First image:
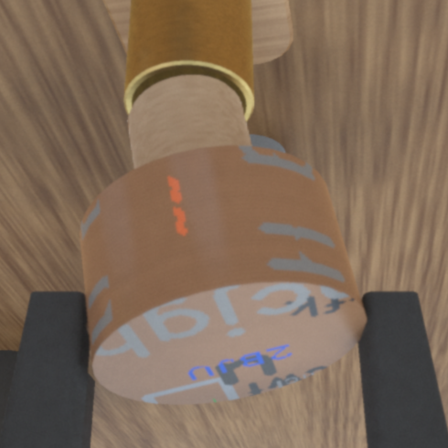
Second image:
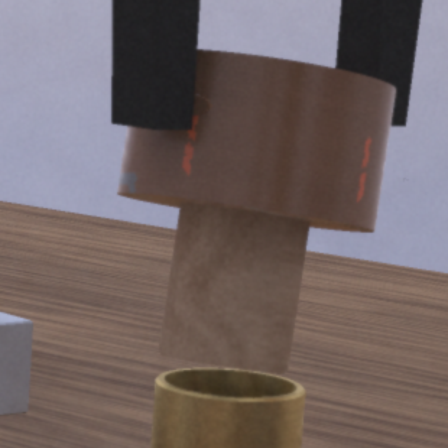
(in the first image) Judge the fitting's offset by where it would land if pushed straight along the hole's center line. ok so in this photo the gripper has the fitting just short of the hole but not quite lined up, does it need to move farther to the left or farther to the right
farther to the right
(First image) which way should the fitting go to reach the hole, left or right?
right
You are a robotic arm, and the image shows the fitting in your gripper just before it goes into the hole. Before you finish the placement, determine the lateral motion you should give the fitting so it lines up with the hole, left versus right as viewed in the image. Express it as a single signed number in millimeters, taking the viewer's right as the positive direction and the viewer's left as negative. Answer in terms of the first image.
+0.7 mm
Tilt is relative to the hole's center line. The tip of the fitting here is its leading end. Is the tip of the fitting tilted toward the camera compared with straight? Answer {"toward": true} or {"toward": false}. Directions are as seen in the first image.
{"toward": false}
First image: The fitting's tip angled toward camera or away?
away
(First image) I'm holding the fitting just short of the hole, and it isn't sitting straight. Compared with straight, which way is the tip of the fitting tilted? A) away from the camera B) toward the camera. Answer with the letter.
A
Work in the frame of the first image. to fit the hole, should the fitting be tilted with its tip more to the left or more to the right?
right
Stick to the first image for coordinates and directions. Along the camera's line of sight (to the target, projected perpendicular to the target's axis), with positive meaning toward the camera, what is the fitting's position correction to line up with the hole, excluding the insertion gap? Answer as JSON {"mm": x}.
{"mm": -1.2}
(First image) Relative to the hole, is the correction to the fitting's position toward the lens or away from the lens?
Away from the lens
